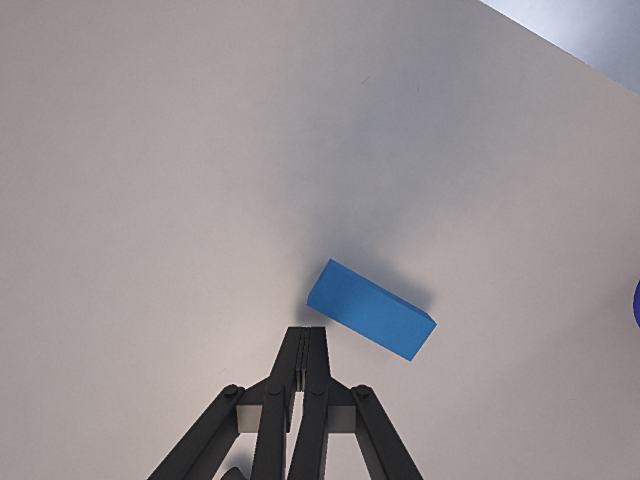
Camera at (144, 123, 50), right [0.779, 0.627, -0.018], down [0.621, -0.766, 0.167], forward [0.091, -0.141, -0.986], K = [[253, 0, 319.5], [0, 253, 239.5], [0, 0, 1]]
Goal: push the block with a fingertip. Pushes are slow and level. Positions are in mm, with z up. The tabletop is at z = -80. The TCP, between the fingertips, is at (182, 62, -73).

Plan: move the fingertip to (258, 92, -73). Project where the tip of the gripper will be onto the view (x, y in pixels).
(452, 377)

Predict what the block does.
It slides along with almost no turn.

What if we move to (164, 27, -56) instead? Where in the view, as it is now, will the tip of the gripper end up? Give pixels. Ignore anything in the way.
(228, 384)

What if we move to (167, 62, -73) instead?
(284, 318)

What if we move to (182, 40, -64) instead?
(278, 376)

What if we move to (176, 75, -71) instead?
(313, 312)

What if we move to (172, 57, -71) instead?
(285, 331)
